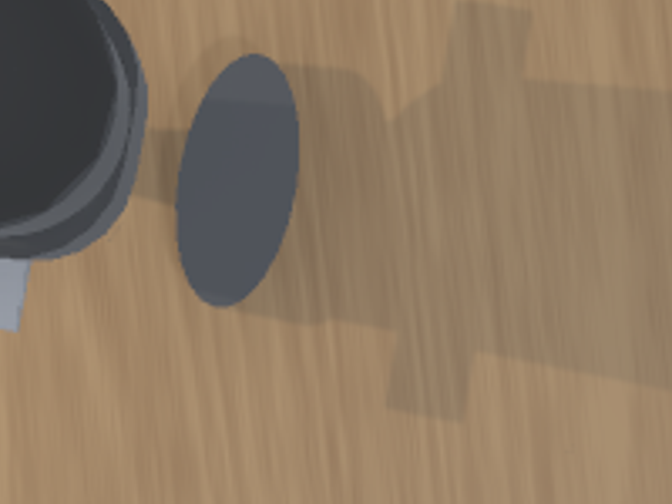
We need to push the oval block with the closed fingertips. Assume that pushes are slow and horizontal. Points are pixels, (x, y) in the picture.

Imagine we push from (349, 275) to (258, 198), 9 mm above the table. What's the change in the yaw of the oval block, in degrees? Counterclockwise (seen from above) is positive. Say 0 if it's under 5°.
0
